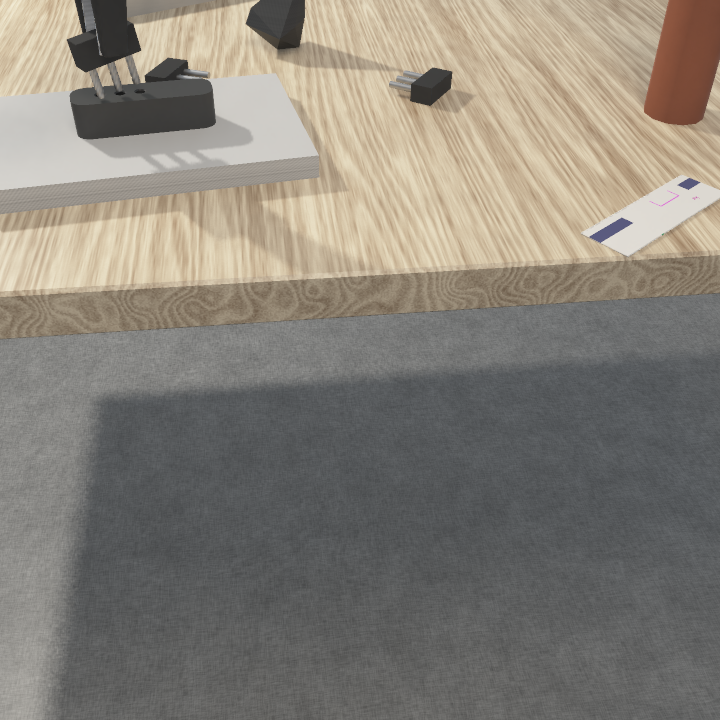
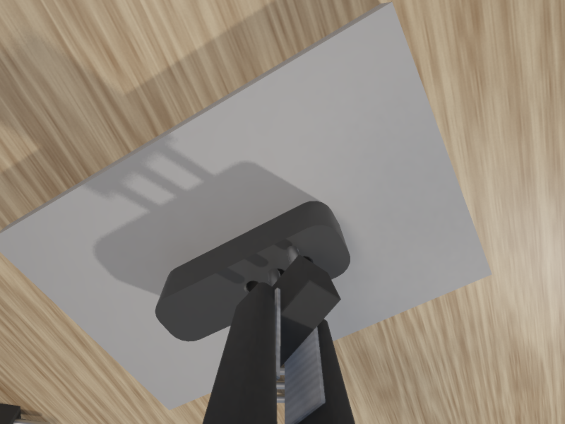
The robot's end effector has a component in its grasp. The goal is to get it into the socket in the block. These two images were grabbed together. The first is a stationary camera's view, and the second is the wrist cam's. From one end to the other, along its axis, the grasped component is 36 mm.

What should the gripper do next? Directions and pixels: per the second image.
Tilt the component's tail end 7° left and 5° to the far side, pivoting on its leading end. Roll it 23° clockwise, as seen from its tail end. Move the component 1.8 mm right and 3.8 mm to the far side. Then slide it straight in.
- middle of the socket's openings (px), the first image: [120, 92]
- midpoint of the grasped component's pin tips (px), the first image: [119, 89]
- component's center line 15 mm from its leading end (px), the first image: [111, 66]
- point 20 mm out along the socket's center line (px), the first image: [114, 60]
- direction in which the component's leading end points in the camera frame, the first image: [0.11, 0.72, 0.69]
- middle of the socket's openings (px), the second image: [278, 275]
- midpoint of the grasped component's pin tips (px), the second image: [273, 273]
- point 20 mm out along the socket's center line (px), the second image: [279, 308]
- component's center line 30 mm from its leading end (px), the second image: [284, 321]
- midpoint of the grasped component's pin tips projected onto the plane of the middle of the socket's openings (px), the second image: [273, 268]
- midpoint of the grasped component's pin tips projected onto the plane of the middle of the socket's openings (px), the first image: [120, 95]
